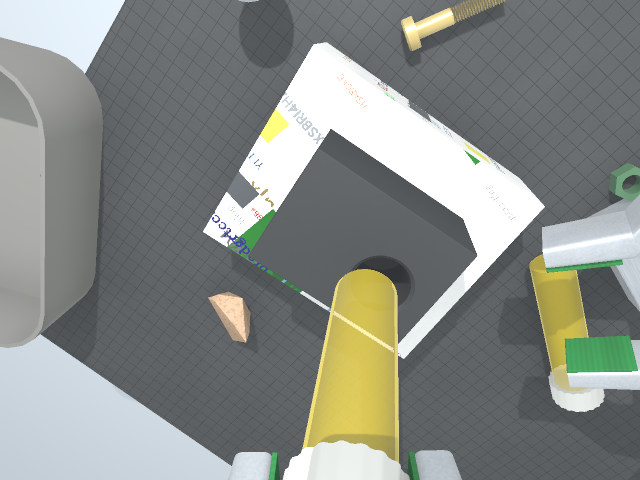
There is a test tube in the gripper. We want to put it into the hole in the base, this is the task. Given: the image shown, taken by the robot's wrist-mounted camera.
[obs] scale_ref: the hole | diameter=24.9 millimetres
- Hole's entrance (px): [380, 286]
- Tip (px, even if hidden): [365, 295]
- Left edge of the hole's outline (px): [350, 284]
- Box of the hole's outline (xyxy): [350, 259, 411, 312]
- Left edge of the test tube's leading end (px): [337, 292]
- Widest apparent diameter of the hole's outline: 61 px
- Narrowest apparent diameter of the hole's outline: 53 px
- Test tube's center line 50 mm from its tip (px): [356, 392]
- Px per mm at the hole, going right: 2.5
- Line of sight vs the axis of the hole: 28 degrees
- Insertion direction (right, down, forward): [0.13, -0.38, 0.91]
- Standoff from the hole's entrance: 22.8 mm
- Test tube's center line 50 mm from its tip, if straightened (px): [357, 384]
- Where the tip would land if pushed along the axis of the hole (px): [368, 267]
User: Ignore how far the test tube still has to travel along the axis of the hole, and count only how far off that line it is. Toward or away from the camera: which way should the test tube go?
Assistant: Away from the camera
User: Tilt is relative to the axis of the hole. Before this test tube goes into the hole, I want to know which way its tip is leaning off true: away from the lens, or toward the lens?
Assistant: Toward the lens
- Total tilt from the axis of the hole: 3 degrees
